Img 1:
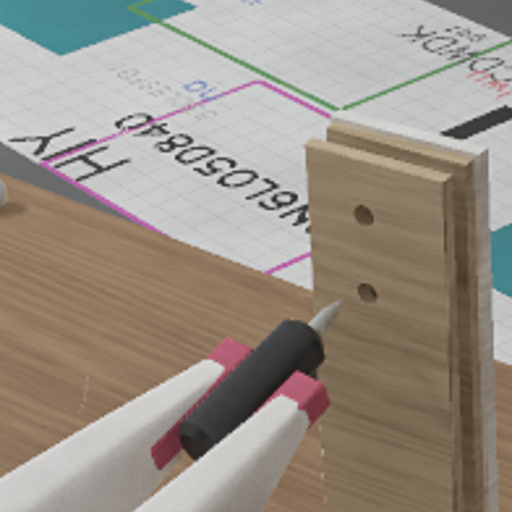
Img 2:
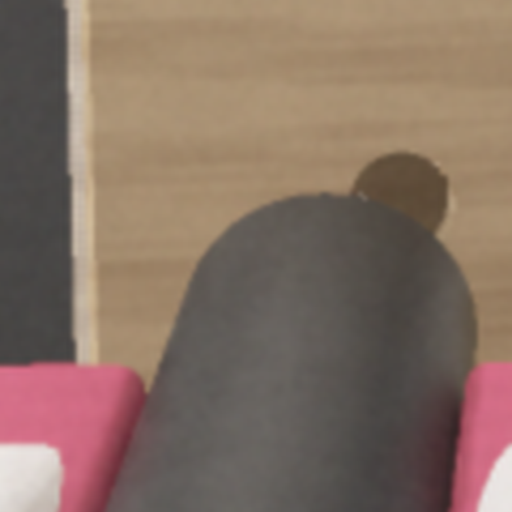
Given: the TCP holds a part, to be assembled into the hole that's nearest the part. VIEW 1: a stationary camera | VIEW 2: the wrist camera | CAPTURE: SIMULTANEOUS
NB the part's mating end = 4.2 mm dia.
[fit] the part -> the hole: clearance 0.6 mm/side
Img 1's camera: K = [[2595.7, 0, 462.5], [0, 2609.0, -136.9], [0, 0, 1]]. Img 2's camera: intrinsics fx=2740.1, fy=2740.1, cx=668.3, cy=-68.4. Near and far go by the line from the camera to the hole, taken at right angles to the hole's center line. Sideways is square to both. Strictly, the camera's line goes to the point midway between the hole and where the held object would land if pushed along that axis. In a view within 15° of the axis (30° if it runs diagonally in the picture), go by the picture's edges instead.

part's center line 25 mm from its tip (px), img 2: (304, 438)
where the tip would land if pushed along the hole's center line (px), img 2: (355, 191)
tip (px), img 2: (360, 200)
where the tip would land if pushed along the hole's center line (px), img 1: (358, 288)
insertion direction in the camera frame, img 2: [-0.16, 0.02, 0.99]
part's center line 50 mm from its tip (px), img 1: (197, 448)
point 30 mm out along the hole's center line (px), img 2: (450, 262)
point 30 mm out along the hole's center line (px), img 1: (290, 353)
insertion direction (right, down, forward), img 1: [0.53, -0.31, 0.79]

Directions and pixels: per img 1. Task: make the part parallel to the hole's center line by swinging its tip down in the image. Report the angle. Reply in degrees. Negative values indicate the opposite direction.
+7

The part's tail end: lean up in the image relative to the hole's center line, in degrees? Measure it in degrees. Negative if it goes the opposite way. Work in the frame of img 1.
-7
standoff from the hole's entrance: 6 mm
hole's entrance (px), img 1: (367, 293)
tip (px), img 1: (345, 299)

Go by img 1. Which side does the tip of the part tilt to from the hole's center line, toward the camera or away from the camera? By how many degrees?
toward, 19°

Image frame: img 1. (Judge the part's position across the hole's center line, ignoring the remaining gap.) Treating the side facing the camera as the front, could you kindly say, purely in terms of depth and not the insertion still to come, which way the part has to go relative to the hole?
Toward the front

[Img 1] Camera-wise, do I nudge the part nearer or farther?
nearer
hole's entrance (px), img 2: (401, 204)
